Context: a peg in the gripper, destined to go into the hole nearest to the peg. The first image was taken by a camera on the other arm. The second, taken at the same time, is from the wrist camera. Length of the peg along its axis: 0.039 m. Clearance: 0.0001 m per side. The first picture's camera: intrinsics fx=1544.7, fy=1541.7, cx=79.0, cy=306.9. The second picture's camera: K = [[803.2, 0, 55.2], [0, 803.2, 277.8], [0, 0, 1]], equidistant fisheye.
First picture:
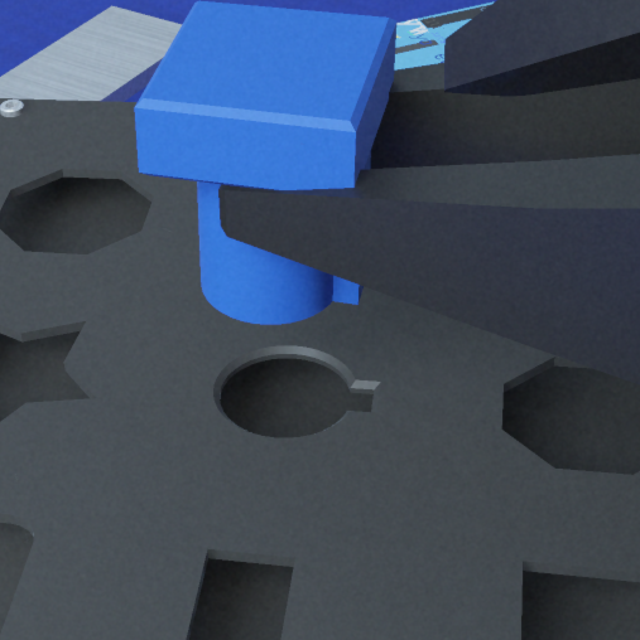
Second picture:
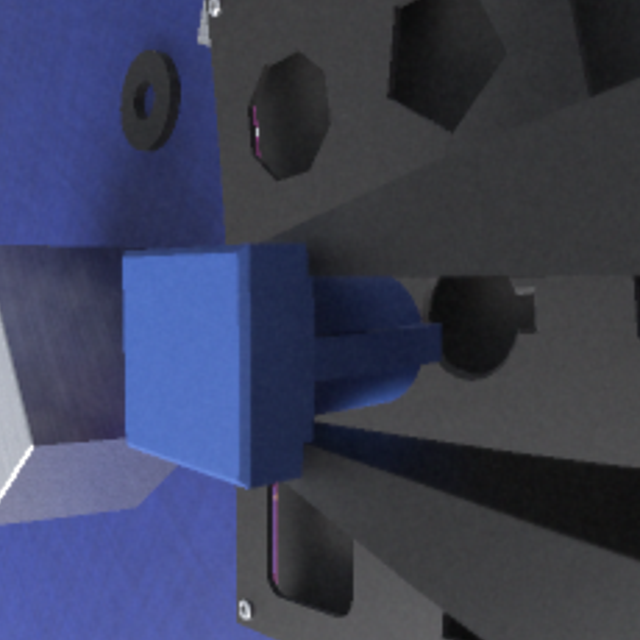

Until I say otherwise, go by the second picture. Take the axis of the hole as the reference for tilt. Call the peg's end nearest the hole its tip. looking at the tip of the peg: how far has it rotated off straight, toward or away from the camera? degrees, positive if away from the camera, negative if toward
+2°

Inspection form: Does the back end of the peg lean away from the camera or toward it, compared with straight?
The back end leans 2° toward the camera.

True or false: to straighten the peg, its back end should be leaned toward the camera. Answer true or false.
false

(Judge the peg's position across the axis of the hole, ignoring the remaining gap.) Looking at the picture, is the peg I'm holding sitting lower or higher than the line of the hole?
lower

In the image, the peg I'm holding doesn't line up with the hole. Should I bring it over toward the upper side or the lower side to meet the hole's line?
upper

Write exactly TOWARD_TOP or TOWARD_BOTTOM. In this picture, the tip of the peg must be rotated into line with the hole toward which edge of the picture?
TOWARD_BOTTOM

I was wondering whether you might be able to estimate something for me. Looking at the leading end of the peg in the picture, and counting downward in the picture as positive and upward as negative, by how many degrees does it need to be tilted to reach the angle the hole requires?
+2°

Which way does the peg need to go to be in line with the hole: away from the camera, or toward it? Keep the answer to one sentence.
It needs to go toward the camera.

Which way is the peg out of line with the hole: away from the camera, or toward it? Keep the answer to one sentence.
It is out of line away from the camera.

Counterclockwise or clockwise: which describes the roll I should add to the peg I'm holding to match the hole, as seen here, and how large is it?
Counterclockwise, 6°.

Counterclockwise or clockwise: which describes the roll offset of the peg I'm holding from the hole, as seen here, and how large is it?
Clockwise, 6°.
